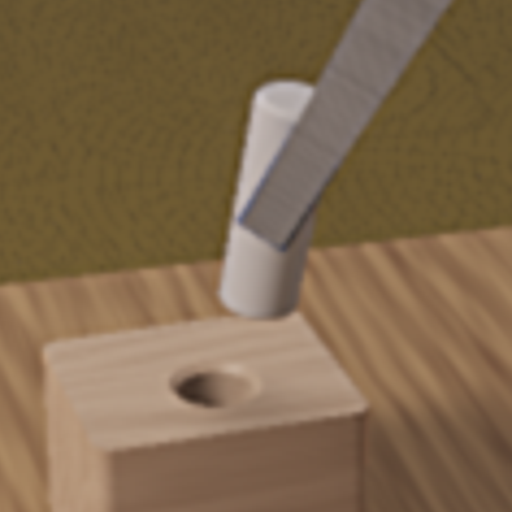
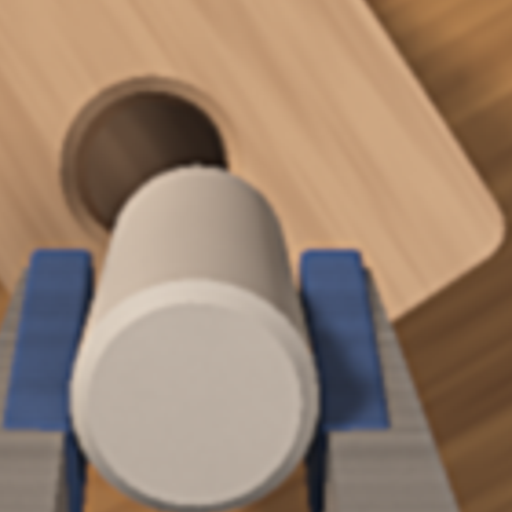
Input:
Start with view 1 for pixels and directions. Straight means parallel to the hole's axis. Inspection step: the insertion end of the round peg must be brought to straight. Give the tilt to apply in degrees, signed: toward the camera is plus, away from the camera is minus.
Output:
3°
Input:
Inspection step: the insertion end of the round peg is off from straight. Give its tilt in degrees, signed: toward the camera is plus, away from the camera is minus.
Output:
-3°
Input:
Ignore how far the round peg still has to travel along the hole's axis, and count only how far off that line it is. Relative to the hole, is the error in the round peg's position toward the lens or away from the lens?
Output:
Away from the lens
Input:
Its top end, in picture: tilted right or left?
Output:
right
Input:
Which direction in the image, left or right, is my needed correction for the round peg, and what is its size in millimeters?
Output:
Left, 12 mm
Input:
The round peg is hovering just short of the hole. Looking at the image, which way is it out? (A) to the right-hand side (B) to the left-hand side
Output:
A
